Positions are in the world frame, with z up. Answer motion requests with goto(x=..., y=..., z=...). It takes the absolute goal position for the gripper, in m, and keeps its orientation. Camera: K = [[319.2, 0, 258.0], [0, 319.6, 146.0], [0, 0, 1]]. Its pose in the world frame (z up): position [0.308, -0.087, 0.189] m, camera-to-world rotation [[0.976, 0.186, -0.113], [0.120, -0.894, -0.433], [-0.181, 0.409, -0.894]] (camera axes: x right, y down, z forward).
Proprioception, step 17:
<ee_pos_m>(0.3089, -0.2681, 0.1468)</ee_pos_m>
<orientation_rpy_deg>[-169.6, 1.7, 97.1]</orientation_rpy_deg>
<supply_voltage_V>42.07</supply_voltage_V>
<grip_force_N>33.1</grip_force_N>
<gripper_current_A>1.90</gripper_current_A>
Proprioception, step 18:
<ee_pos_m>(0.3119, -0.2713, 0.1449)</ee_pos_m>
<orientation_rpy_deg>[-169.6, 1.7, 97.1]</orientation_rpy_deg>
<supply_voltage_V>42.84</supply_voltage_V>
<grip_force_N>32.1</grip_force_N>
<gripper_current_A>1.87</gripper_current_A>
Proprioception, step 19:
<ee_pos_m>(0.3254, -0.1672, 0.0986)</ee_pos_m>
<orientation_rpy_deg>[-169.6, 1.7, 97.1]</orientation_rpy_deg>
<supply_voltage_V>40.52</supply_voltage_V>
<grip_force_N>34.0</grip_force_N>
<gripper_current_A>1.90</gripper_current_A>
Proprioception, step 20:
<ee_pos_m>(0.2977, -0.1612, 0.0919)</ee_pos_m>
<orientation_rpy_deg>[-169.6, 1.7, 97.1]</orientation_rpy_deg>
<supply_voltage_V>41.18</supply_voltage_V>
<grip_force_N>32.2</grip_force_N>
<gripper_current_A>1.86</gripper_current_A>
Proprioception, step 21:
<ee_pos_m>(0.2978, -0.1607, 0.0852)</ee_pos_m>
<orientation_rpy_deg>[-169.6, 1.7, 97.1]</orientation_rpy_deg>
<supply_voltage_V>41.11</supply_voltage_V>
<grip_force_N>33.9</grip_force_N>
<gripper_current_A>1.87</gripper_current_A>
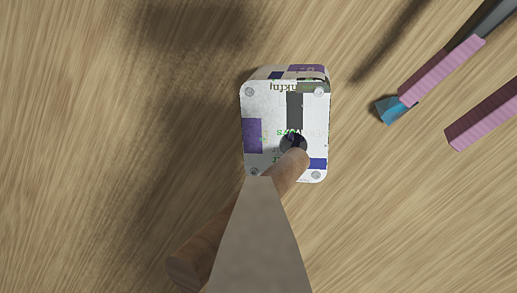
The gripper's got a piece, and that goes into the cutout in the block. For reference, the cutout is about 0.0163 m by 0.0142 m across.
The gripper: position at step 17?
(0.3089, -0.2681, 0.1468)
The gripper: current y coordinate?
-0.1607 m
